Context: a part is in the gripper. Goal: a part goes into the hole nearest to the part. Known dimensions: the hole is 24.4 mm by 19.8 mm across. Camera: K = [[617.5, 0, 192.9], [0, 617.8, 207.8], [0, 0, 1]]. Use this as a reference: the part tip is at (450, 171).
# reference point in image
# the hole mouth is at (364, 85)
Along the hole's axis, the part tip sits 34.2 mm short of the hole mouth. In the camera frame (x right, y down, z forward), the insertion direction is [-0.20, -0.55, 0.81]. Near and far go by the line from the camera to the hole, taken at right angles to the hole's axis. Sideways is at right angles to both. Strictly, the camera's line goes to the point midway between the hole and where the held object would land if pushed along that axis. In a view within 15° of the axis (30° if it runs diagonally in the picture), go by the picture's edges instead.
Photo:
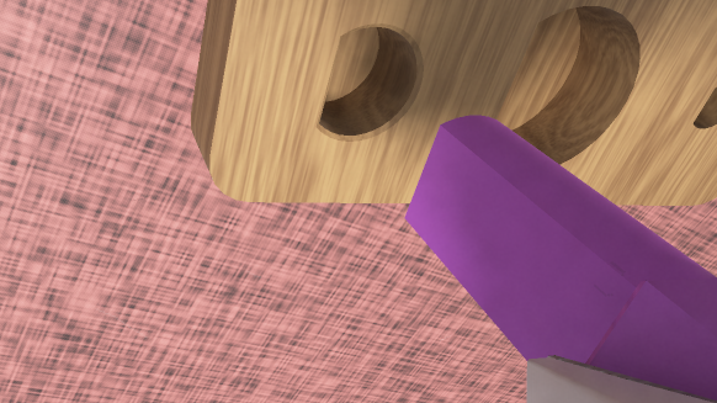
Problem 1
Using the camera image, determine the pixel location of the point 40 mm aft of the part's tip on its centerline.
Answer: (639, 345)

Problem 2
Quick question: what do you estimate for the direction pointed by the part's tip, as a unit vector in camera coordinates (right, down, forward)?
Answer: [-0.20, -0.55, 0.81]

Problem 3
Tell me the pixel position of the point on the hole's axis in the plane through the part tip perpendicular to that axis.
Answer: (452, 165)

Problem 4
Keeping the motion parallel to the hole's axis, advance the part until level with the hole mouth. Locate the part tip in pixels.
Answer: (363, 90)

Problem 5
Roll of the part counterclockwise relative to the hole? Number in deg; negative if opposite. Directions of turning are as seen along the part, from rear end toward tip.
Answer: 0.0

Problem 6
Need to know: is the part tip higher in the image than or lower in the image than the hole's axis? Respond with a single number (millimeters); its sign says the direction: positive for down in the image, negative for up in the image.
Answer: 0.9

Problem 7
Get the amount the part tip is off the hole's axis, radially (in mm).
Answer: 1.0 mm
